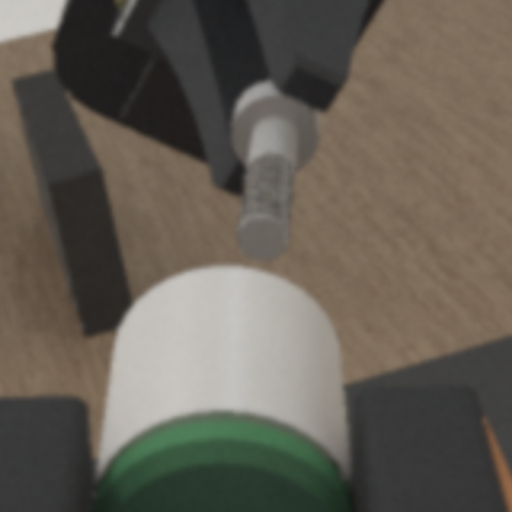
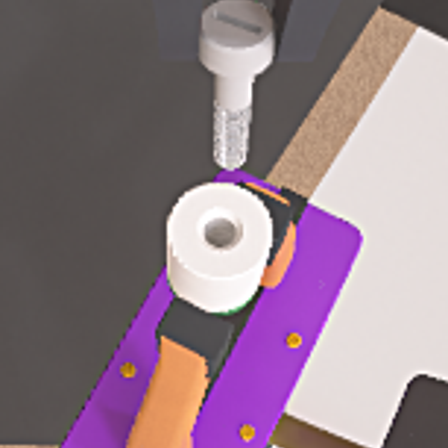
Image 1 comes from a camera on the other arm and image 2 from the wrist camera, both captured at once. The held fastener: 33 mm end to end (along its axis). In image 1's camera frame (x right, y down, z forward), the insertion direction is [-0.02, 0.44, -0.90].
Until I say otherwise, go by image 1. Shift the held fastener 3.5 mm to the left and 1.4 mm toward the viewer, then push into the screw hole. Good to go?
Not yet. Swing the held fastener's tail end 4° to the left and 4° toward the viewer, pivoting on its leading end. Then make that move, and push it straight in.
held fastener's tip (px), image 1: (262, 239)
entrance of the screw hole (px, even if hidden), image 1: (227, 358)
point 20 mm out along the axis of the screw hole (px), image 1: (229, 244)
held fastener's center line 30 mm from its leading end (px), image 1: (276, 129)
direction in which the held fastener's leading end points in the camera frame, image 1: [-0.09, 0.37, -0.93]
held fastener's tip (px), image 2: (229, 156)
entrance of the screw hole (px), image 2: (220, 229)
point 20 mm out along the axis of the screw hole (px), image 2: (227, 183)
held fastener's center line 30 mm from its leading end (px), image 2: (236, 38)
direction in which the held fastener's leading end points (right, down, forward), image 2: [0.04, 0.51, 0.86]
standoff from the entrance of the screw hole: 23.2 mm
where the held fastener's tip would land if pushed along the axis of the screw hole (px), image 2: (221, 212)
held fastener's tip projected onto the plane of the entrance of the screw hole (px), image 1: (264, 371)
